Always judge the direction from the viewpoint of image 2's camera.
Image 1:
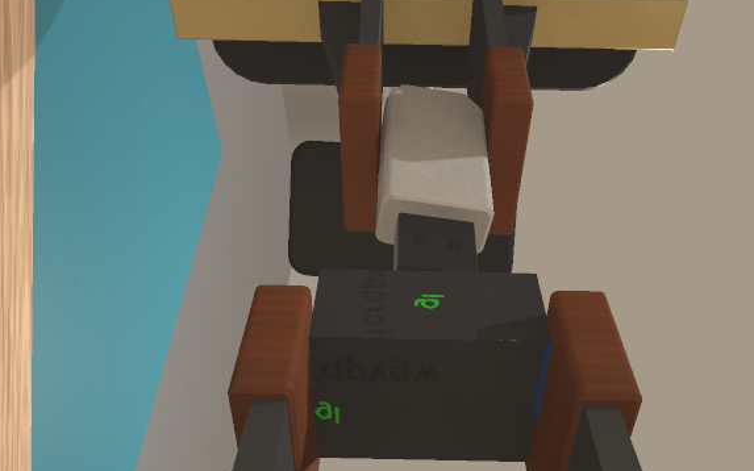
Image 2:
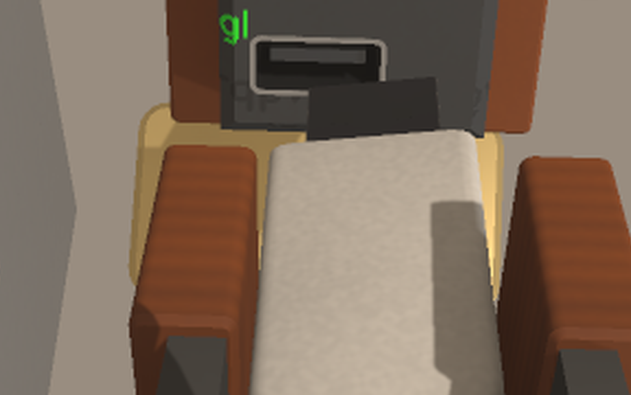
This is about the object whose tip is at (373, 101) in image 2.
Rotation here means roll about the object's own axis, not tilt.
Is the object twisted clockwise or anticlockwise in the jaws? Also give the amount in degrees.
anticlockwise, 8°

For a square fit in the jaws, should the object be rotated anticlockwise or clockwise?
clockwise
